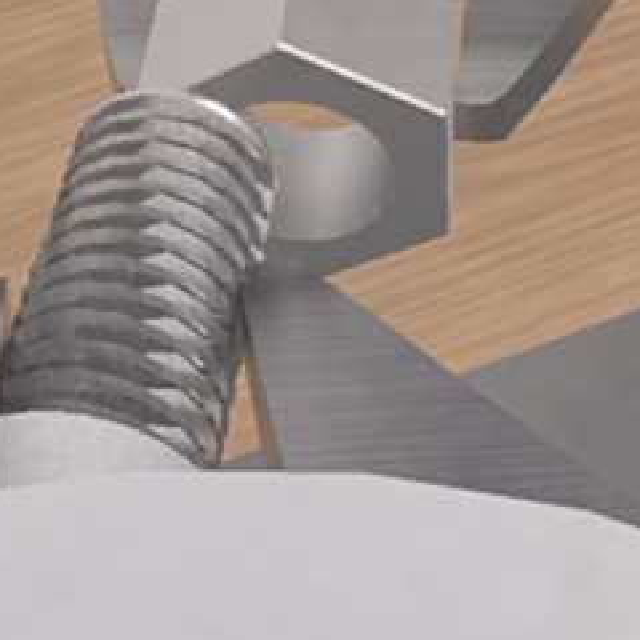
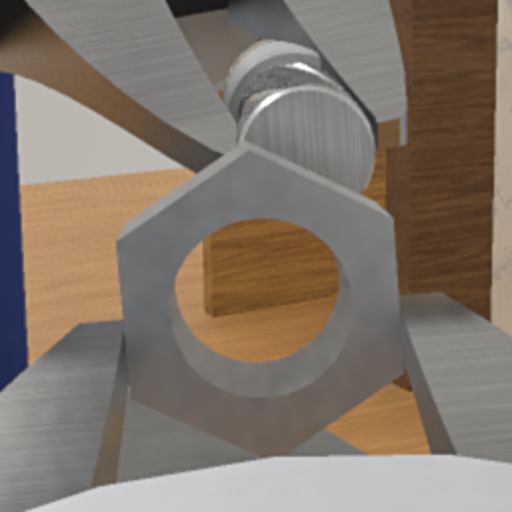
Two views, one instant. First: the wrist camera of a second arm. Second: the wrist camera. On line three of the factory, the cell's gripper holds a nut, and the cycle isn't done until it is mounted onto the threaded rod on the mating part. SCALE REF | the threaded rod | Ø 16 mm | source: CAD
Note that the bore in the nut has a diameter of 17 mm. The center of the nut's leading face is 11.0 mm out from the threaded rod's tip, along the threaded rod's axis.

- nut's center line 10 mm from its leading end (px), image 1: (305, 91)
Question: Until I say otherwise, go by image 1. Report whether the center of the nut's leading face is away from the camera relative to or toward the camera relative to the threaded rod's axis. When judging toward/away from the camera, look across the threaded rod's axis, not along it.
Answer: away
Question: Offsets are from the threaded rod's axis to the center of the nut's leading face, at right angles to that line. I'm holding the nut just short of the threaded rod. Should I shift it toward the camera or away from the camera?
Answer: I should shift it toward the camera.
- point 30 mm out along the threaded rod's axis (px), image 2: (327, 207)
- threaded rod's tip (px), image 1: (176, 161)
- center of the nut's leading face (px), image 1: (293, 174)
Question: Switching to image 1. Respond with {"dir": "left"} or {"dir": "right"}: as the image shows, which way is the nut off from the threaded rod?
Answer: {"dir": "right"}
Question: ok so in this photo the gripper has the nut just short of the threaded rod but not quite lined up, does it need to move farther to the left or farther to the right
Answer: farther to the left
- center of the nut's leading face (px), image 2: (257, 282)
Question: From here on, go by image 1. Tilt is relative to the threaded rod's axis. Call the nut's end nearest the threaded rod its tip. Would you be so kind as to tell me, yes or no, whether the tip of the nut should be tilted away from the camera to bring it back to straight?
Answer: No
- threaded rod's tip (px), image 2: (307, 155)
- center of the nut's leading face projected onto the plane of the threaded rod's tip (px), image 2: (255, 257)
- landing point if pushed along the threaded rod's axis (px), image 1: (275, 268)
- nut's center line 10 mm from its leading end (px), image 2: (260, 301)
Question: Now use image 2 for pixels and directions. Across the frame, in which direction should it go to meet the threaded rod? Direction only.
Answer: right
